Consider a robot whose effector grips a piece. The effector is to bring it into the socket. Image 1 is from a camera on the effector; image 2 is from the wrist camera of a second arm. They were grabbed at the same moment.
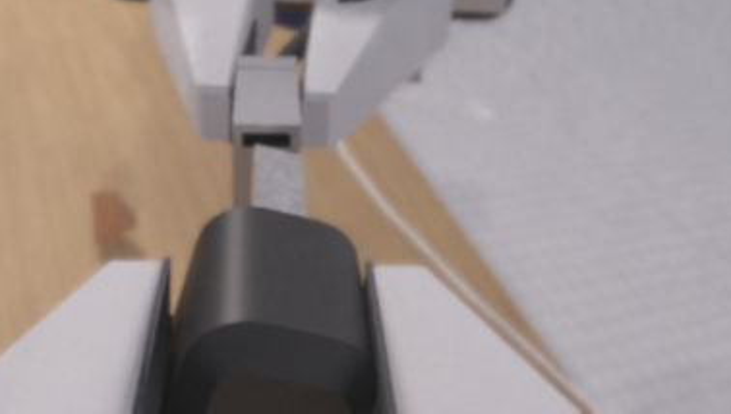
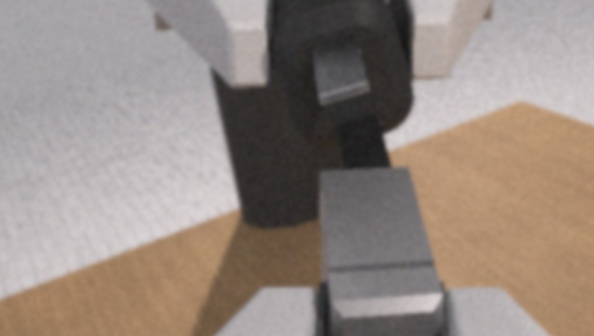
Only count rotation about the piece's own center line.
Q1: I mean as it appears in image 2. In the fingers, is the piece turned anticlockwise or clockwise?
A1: anticlockwise
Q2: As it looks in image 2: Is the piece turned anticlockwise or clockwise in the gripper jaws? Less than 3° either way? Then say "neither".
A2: anticlockwise
